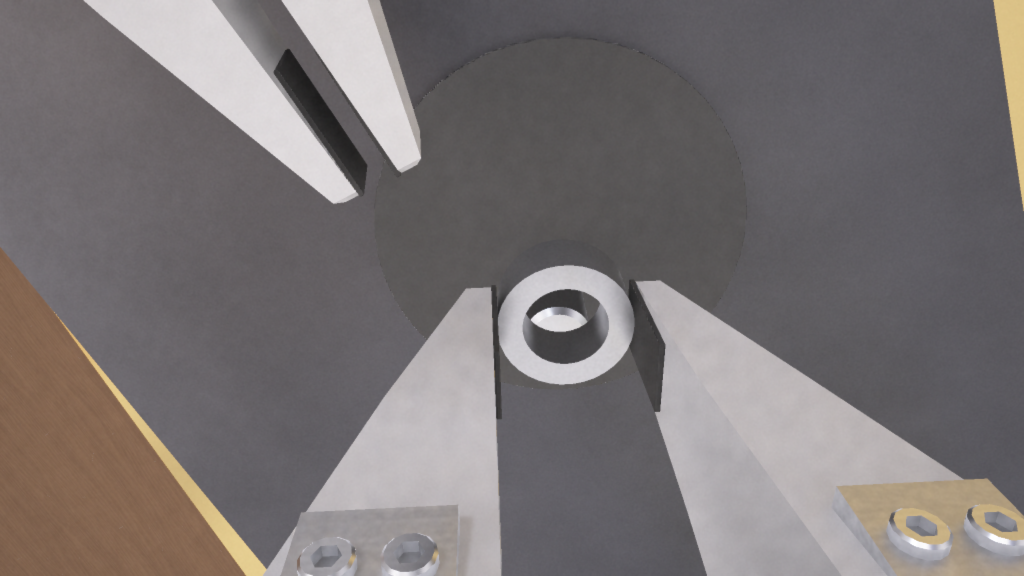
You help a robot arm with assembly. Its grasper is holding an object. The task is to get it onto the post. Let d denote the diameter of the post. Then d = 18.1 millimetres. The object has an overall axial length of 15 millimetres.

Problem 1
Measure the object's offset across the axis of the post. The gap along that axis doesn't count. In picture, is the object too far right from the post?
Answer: Yes
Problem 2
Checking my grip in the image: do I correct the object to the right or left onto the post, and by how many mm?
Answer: Left, 2 mm
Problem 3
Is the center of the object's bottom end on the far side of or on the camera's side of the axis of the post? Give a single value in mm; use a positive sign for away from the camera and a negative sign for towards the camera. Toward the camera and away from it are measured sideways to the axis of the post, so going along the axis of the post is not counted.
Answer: -18
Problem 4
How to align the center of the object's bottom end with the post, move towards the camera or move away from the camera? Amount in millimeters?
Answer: Away, 18 mm
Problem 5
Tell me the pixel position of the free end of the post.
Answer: (558, 339)
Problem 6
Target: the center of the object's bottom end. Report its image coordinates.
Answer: (561, 297)
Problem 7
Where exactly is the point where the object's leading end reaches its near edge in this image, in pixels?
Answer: (553, 239)
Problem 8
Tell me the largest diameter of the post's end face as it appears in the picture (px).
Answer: 56 px
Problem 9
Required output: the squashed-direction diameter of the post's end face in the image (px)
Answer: 48 px
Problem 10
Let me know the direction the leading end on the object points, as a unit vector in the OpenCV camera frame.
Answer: [-0.01, -0.45, 0.89]
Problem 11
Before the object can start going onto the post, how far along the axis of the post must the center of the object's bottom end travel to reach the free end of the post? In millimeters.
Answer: 12 mm
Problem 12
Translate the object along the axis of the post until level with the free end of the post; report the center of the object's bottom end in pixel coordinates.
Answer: (558, 277)
